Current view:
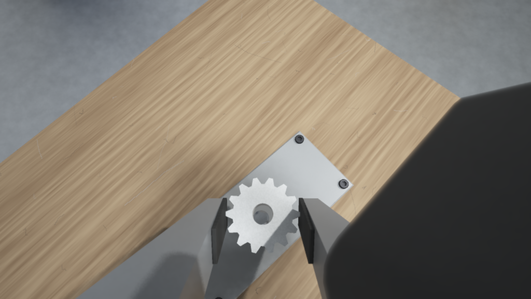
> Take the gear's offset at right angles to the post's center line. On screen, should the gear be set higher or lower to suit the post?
lower

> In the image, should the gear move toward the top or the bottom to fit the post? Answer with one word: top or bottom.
bottom

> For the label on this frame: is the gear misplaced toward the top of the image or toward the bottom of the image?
Top

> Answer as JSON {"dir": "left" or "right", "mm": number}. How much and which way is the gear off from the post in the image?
{"dir": "right", "mm": 1}

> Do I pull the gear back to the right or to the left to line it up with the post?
left

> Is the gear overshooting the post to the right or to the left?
right
